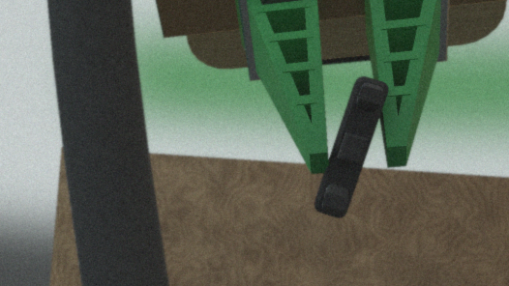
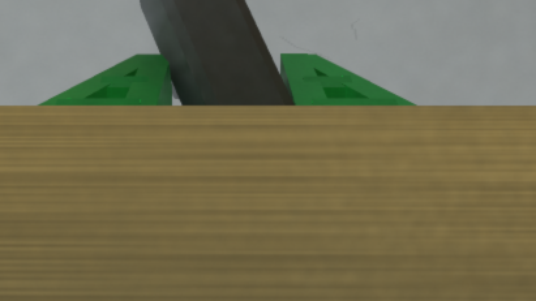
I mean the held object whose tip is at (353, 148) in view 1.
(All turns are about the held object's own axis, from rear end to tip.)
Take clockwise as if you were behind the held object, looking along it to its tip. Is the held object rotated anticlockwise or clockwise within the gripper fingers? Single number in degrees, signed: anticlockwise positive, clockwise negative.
23
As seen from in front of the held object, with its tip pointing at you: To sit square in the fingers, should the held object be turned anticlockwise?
Yes
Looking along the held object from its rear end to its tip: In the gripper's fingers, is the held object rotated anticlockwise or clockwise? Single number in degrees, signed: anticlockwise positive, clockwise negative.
23
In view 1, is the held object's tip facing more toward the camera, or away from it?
Toward
